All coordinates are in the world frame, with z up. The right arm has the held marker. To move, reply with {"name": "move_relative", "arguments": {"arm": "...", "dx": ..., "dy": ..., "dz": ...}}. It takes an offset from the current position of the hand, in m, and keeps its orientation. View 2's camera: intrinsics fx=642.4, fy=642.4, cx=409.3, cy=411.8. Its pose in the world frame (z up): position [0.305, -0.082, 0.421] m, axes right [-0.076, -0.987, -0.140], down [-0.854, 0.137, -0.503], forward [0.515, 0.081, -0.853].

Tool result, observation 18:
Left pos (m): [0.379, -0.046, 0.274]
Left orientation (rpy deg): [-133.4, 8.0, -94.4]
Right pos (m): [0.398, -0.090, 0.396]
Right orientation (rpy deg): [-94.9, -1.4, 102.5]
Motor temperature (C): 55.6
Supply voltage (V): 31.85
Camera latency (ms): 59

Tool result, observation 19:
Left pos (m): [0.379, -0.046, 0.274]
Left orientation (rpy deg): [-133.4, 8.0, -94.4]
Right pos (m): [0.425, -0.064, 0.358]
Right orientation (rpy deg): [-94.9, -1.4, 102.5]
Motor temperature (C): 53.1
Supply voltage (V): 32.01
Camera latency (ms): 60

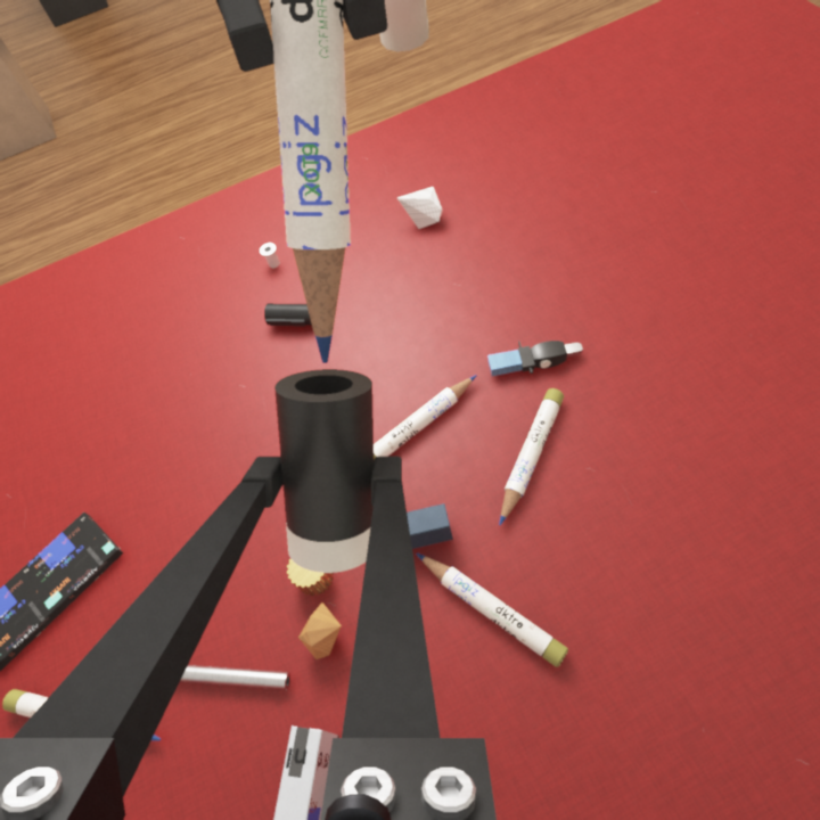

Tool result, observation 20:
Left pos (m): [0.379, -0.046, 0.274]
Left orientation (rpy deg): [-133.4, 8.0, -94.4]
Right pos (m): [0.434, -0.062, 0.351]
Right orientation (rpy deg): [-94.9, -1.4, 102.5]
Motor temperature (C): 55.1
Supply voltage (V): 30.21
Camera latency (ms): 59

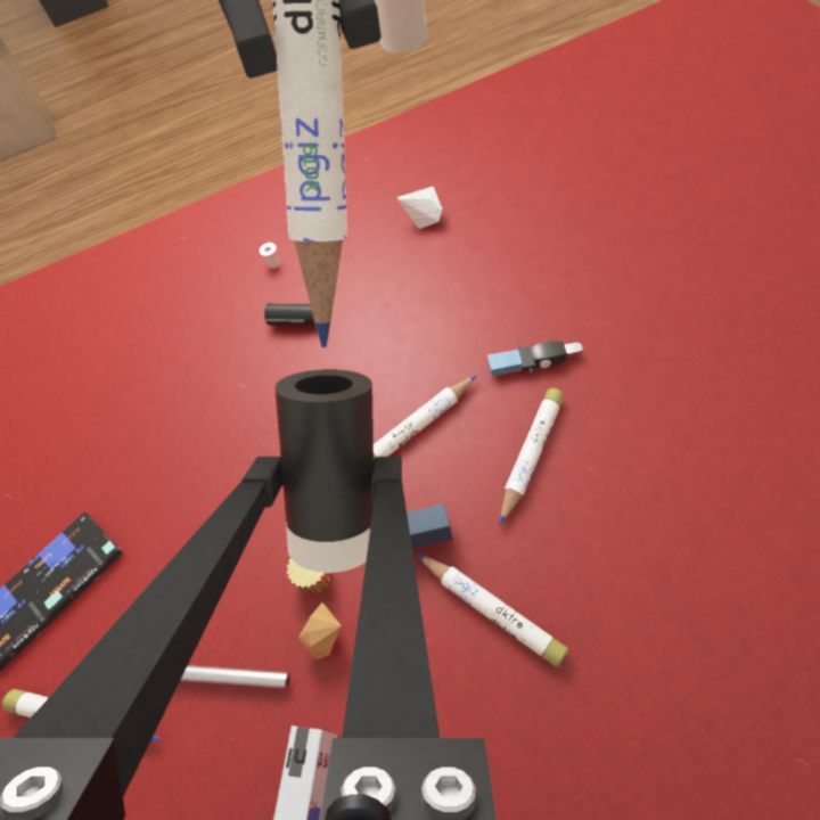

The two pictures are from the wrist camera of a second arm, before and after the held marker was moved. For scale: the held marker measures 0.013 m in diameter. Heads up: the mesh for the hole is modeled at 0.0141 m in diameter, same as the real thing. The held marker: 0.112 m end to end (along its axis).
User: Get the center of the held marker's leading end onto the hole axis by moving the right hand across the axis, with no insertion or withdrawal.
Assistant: {"name": "move_relative", "arguments": {"arm": "right", "dx": 0.000, "dy": 0.000, "dz": 0.000}}
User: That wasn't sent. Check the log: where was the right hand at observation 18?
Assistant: [0.398, -0.090, 0.396]
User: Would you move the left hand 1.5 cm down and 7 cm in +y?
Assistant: {"name": "move_relative", "arguments": {"arm": "left", "dx": 0.000, "dy": 0.070, "dz": -0.015}}
